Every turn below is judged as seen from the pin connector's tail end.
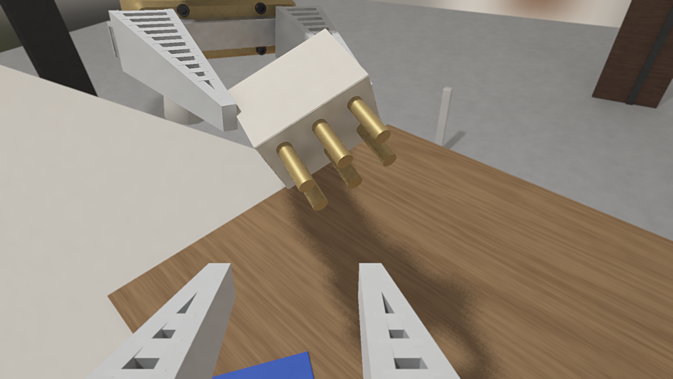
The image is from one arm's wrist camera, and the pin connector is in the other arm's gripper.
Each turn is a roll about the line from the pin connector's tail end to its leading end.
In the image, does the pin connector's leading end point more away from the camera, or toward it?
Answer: Toward

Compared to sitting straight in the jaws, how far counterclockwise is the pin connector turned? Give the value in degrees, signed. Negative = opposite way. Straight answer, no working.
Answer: -30

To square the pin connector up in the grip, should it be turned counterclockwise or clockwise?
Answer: Counterclockwise
